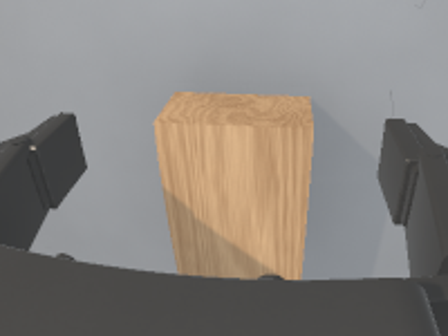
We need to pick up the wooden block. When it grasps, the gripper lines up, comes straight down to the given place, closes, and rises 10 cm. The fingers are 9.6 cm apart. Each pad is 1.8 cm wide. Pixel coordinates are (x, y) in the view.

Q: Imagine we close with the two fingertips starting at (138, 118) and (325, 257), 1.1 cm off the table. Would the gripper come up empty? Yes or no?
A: No
